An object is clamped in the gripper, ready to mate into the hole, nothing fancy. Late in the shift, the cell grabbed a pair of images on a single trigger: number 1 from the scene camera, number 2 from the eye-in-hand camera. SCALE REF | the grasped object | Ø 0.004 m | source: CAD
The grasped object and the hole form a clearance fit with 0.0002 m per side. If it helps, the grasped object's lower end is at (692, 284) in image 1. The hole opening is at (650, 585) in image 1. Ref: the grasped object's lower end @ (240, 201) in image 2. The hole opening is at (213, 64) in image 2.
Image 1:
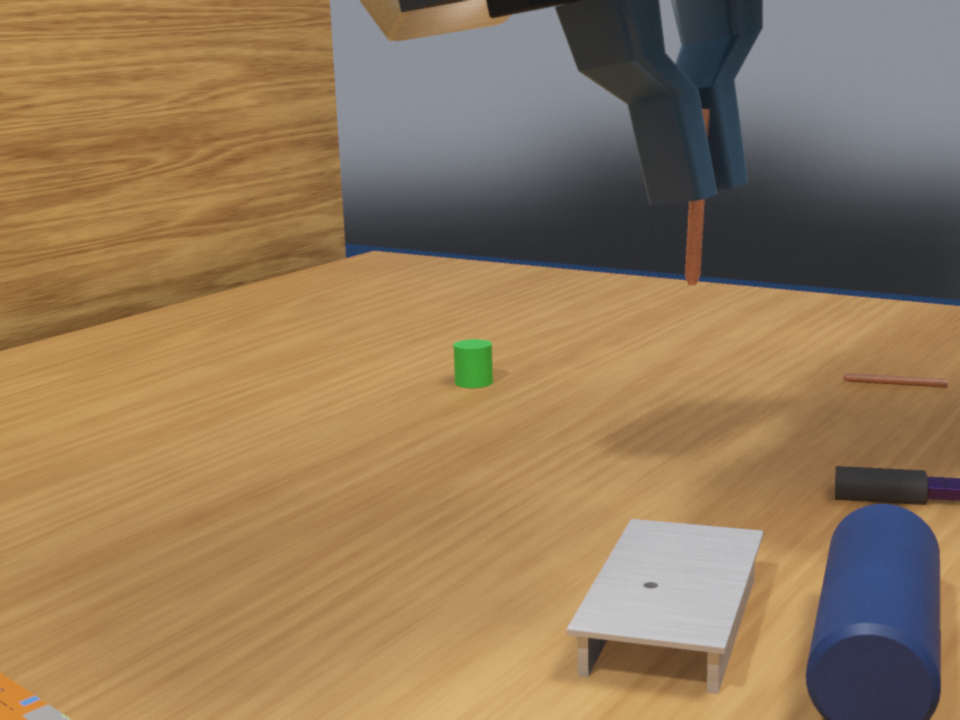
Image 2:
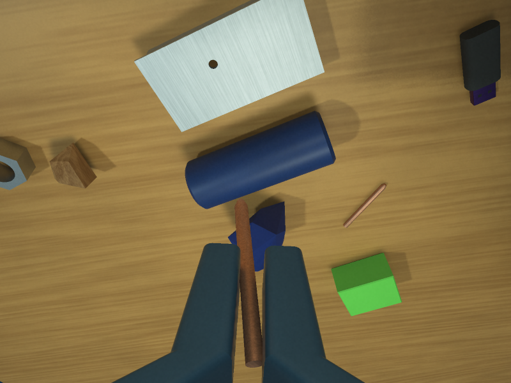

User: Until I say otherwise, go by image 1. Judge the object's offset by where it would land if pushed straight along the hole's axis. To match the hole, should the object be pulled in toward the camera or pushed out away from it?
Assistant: Pulled in
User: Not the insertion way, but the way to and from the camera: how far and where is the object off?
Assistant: 4 mm too far from the camera
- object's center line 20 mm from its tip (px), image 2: (245, 255)
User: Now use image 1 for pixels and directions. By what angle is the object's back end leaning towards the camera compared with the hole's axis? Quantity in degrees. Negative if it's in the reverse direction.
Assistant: 0
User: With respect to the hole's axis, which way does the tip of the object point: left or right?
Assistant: left
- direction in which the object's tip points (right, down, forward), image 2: [-0.09, -0.70, 0.71]
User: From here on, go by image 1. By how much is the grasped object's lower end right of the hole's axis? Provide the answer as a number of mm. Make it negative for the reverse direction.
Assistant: 11
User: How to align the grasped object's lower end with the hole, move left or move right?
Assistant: left
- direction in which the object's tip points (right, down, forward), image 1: [-0.01, 0.96, 0.27]
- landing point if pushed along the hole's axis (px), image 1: (689, 580)
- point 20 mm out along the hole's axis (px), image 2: (212, 82)
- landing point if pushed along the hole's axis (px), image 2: (233, 78)
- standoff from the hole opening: 88 mm
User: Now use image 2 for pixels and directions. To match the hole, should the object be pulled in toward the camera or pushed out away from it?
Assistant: Pulled in
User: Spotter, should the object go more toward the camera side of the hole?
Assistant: Yes
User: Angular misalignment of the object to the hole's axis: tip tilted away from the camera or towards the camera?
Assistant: towards
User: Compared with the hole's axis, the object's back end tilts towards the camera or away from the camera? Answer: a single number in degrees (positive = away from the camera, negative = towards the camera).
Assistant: 2
